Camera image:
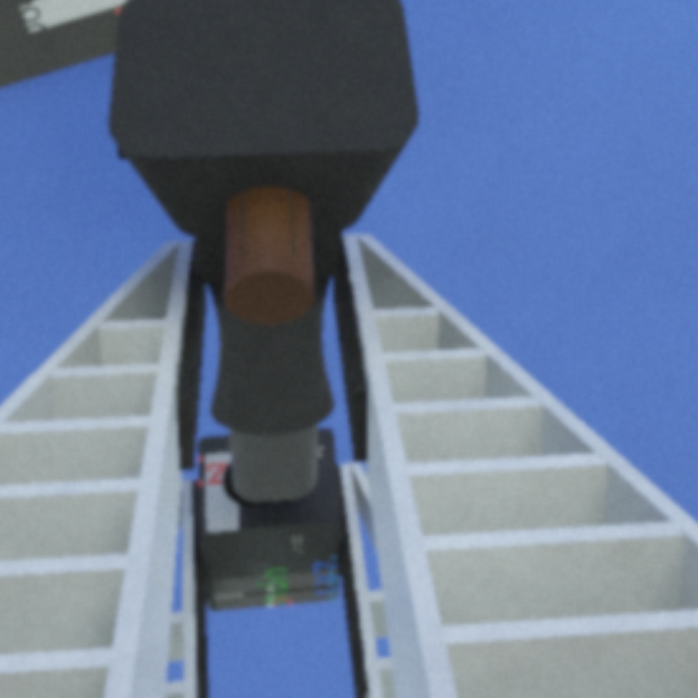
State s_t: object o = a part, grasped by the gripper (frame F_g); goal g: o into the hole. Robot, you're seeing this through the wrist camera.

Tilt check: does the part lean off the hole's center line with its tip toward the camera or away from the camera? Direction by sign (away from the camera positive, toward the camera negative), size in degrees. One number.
0.0
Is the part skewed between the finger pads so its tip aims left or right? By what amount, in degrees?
0.0 degrees
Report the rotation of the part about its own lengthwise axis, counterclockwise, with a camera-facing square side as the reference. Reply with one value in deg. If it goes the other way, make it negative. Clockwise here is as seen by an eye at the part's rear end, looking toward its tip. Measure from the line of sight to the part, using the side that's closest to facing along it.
0.0
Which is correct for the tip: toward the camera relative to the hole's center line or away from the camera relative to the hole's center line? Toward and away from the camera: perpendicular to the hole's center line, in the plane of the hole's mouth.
Toward
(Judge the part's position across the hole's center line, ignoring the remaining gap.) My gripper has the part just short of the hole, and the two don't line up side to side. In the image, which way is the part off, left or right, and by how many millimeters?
Right, 1 mm
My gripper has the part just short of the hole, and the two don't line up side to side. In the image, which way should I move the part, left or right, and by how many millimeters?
Left, 1 mm
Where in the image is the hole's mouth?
(268, 477)
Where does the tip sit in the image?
(274, 480)
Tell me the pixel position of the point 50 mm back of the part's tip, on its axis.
(268, 253)
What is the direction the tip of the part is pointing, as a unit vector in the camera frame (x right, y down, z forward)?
[-0.04, 0.74, 0.67]
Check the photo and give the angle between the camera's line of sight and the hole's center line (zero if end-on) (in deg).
29.5 degrees
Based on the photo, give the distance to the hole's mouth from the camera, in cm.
20.0 cm
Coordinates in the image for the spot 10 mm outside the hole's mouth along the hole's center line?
(267, 440)
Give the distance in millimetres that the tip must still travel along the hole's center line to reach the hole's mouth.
6 mm
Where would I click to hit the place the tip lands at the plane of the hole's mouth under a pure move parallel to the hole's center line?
(275, 500)
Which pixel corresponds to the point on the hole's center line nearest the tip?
(267, 457)
